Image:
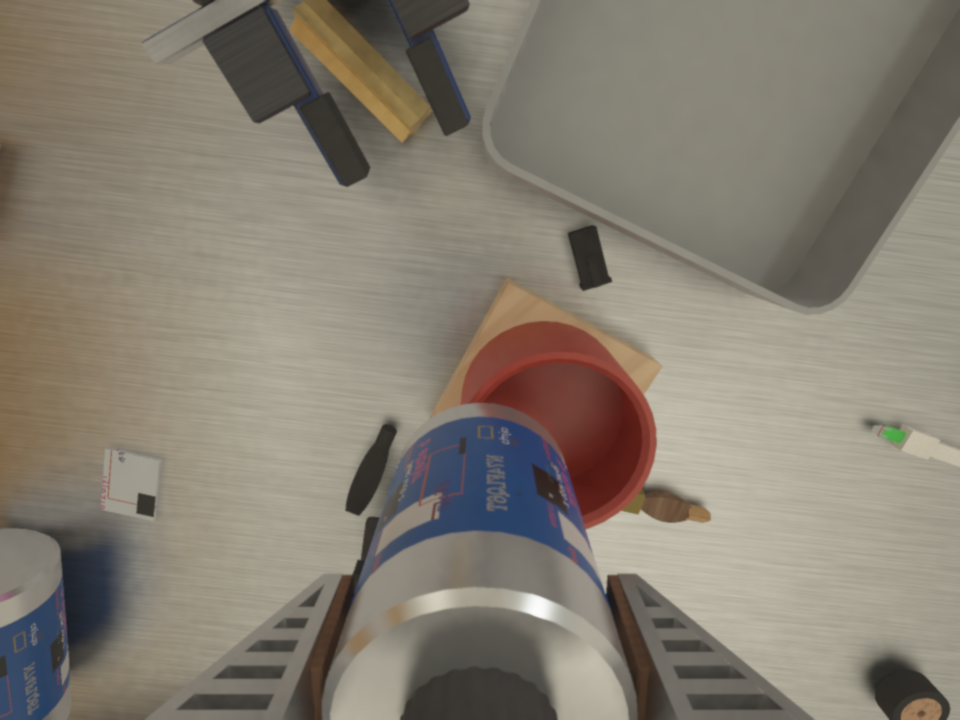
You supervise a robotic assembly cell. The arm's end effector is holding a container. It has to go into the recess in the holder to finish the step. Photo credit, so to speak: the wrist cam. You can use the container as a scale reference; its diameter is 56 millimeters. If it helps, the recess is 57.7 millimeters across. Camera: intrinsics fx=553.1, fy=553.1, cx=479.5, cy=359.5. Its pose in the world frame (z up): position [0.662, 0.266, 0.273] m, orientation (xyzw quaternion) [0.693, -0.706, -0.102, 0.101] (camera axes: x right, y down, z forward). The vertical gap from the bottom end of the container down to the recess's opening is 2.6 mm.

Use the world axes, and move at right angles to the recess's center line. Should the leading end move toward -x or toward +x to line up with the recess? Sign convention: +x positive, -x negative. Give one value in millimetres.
10.0
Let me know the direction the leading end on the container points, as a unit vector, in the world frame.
[-0.01, -0.01, -1.00]
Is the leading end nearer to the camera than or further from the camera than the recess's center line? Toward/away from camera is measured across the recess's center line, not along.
Further
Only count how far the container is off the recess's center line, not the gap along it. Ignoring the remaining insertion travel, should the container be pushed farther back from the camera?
No.
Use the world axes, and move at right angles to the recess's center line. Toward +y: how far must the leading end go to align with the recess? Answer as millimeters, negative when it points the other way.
-25.1
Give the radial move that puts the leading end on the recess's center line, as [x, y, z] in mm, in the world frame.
[10.0, -25.1, 0.0]
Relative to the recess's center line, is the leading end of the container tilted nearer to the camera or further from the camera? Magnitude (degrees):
Further, 1 degree
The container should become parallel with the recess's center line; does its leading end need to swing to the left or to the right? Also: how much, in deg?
0 degrees
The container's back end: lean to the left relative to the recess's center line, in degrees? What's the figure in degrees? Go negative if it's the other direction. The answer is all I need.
0
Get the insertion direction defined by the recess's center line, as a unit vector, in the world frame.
[0.00, 0.00, -1.00]
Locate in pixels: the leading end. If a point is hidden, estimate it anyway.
[481, 480]
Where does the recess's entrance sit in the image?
[556, 447]
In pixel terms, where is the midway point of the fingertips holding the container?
[479, 602]
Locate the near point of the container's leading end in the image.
[469, 407]
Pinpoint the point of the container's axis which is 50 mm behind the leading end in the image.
[480, 578]
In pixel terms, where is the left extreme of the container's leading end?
[404, 490]
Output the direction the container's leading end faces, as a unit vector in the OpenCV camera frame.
[0.01, -0.27, 0.96]
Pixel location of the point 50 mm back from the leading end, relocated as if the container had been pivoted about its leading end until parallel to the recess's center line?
[482, 580]
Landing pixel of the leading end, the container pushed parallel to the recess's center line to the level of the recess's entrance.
[481, 476]
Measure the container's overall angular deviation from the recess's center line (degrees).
1 degree
